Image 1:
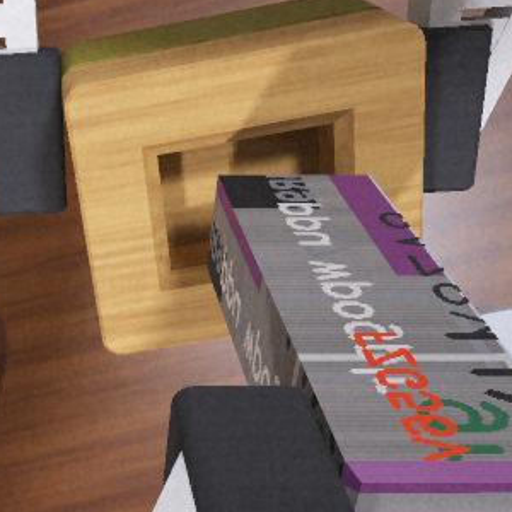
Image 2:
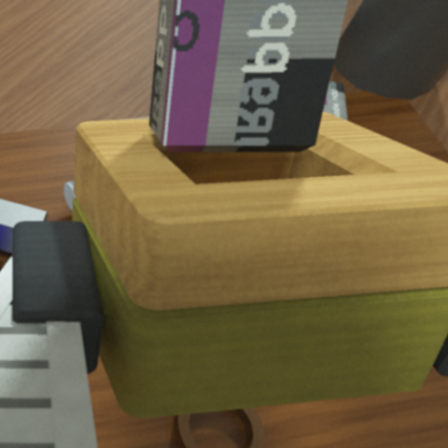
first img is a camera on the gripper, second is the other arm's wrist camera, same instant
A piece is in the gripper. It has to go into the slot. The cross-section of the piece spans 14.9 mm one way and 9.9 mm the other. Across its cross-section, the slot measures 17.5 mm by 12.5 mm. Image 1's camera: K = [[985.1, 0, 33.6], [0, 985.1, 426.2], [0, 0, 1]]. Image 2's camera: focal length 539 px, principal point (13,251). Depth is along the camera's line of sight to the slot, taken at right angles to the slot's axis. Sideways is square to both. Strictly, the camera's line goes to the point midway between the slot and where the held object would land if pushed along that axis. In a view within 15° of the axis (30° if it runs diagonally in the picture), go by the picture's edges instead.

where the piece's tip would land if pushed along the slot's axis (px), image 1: (283,217)
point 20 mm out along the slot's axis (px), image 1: (297,280)
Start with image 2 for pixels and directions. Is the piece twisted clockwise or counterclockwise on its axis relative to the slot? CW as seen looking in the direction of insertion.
clockwise
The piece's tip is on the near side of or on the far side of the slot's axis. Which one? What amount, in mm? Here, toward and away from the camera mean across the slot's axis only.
0.1 mm to the far side
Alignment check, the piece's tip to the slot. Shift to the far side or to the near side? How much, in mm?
0.1 mm to the near side
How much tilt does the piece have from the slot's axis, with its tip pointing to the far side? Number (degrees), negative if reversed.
-4
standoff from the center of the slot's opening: 0.5 mm
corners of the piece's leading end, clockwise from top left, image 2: (157,134), (271,134), (300,152), (170,152)
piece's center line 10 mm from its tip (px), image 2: (238,45)
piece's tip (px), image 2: (223,142)
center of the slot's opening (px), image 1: (252,204)
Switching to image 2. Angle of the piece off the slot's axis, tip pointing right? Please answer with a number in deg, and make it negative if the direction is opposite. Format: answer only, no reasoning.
2
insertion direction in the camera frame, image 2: [0.01, 0.87, 0.49]
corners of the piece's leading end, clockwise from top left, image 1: (224,180), (356,180), (341,255), (215,255)
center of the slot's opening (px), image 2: (257,151)
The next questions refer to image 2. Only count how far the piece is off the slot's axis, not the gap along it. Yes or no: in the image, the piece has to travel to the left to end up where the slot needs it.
No
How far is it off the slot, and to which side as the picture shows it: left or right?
3.6 mm to the left
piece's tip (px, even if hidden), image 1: (284,218)
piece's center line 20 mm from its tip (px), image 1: (335,314)
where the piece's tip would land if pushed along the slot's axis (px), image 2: (222,147)
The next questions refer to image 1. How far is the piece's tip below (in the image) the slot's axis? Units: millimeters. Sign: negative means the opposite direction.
1.3
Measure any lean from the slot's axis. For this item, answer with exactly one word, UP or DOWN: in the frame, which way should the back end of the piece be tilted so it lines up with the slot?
UP
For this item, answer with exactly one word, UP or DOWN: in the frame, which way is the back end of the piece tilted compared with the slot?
DOWN
